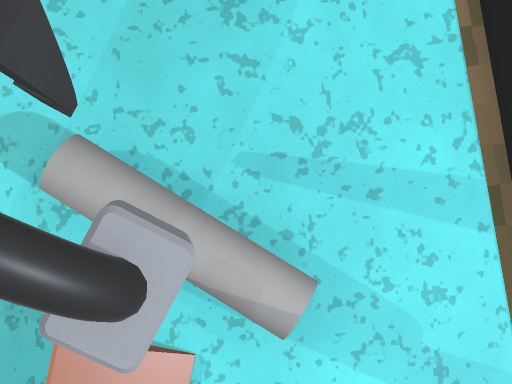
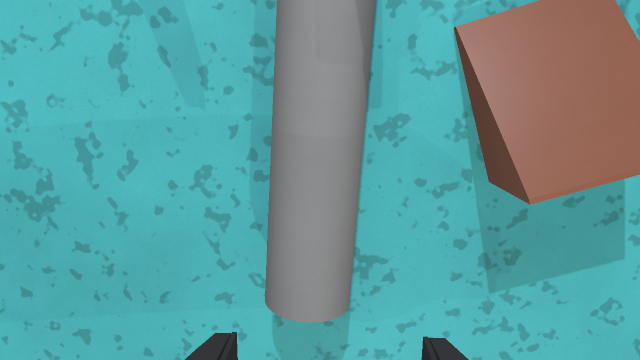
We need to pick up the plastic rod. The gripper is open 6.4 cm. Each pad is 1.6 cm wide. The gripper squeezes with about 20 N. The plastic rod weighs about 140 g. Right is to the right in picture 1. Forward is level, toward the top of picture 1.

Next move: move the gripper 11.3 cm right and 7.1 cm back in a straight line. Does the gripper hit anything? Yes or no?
No
